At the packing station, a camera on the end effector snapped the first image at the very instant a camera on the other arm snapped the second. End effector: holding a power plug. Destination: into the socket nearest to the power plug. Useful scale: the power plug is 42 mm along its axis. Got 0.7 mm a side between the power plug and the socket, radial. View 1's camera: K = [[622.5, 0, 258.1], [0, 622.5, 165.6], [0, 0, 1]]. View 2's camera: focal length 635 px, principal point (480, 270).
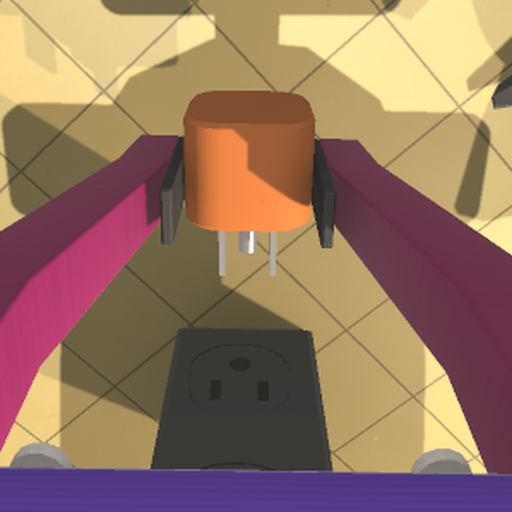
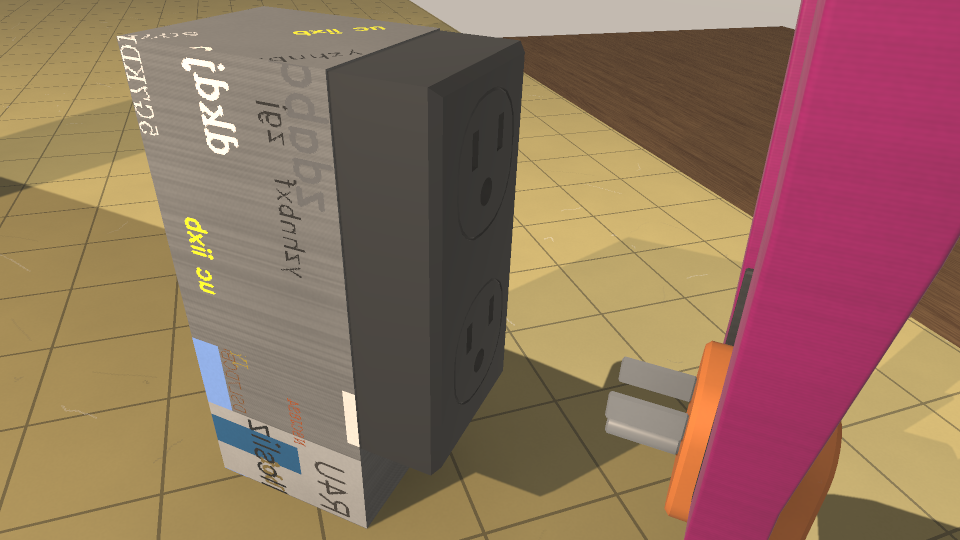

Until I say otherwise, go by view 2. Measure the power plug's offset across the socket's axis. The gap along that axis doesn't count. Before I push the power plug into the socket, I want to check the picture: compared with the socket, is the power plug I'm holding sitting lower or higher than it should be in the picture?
lower
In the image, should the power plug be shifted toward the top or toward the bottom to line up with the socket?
Toward the top
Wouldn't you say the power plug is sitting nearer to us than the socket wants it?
No
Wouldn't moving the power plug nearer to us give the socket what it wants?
Yes
